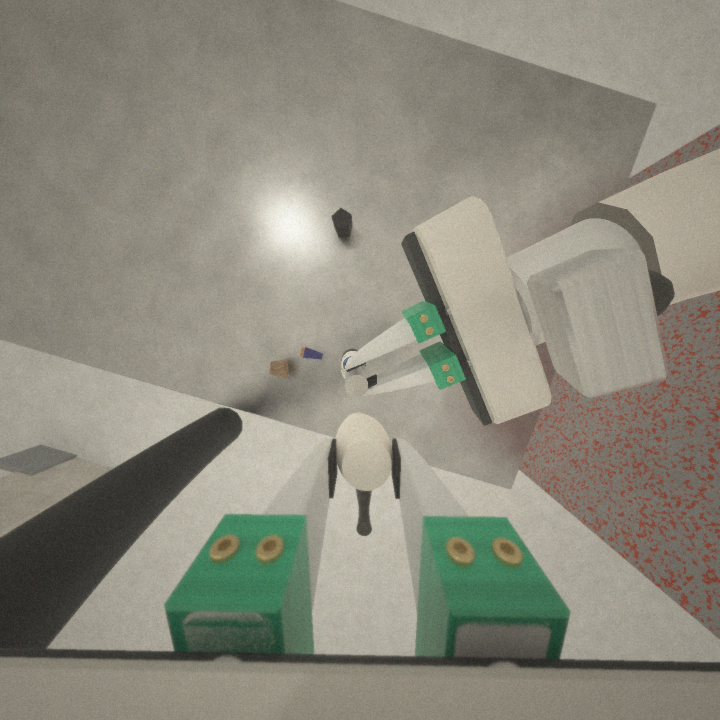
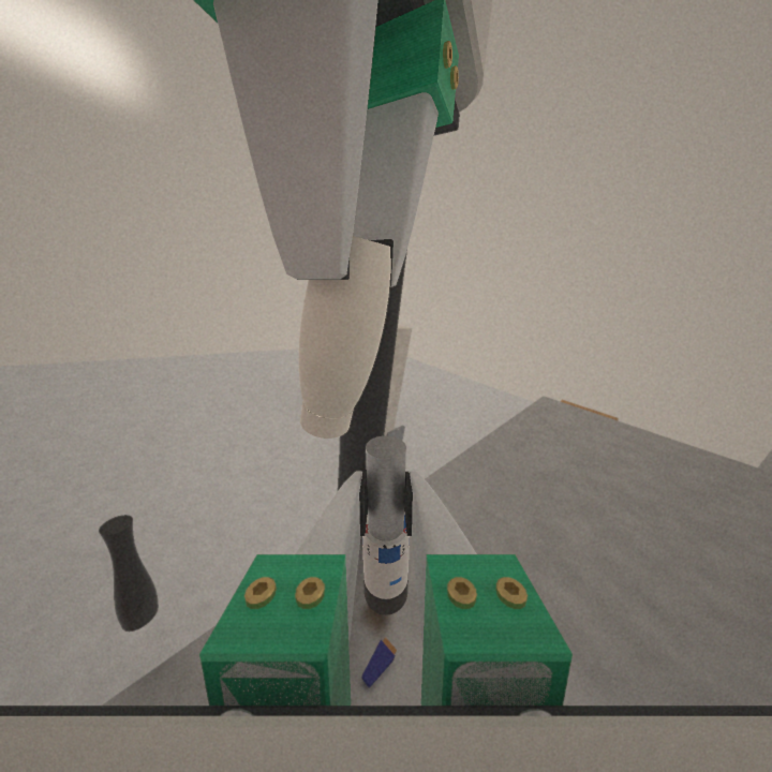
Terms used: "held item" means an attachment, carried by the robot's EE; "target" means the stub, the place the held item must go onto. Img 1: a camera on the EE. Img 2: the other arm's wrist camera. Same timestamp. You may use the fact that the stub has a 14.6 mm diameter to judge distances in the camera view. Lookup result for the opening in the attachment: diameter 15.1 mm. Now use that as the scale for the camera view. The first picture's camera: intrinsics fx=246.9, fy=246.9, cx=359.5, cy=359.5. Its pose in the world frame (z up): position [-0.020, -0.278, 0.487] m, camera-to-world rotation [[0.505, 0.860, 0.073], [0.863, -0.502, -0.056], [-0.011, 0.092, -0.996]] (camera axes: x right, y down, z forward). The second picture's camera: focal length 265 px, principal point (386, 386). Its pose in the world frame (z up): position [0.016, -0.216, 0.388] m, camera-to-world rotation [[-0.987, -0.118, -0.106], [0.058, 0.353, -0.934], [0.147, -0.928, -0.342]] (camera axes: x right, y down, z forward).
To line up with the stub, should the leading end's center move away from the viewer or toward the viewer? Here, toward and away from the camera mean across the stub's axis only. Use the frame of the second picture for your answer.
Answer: Toward
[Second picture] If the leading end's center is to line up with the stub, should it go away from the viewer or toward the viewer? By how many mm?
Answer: 15 mm toward
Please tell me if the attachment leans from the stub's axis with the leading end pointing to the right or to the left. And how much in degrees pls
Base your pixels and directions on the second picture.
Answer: 13.2 deg left
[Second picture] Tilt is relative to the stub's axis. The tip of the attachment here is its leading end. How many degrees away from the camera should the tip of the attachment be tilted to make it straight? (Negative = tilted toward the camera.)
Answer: -9.3°
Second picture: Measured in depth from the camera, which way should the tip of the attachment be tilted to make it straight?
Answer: Toward the camera
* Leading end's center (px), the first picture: (357, 427)
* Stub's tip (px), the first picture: (356, 386)
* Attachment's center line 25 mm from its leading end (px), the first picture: (360, 437)
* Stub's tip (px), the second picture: (385, 446)
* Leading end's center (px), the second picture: (325, 422)
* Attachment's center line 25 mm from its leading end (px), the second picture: (335, 366)
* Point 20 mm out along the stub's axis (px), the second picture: (385, 395)
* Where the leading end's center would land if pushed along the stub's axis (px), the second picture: (326, 430)
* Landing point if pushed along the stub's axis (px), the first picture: (357, 425)
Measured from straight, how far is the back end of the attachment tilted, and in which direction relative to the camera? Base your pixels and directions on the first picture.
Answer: 16.0°, toward the camera
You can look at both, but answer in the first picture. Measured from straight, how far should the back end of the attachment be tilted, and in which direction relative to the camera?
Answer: 16.0°, away from the camera
